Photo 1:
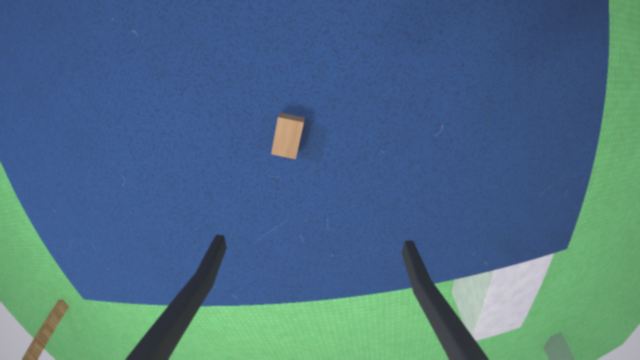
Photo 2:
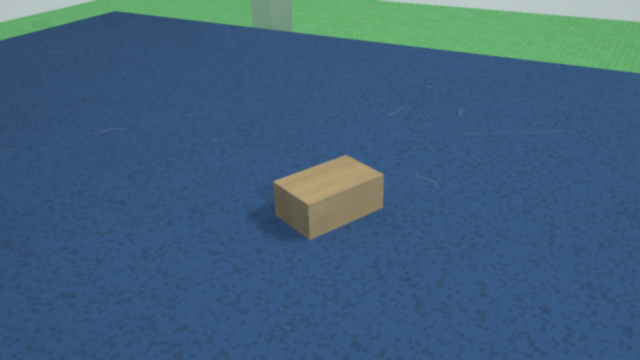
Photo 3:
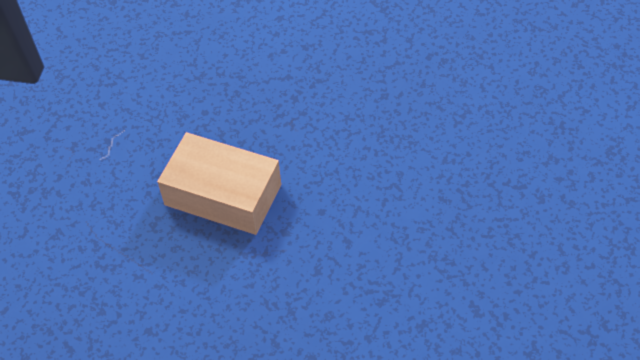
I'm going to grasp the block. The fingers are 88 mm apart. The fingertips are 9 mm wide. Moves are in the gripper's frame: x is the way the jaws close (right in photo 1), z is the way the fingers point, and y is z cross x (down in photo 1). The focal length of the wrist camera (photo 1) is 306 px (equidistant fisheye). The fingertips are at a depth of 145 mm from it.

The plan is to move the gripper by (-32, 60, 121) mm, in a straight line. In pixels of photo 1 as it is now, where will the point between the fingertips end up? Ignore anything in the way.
(280, 207)

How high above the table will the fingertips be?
26 mm

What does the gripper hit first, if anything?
Nothing

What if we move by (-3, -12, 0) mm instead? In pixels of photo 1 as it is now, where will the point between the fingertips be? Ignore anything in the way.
(308, 227)

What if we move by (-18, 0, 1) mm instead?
(277, 244)

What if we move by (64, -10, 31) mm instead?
(427, 198)

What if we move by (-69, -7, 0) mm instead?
(178, 228)
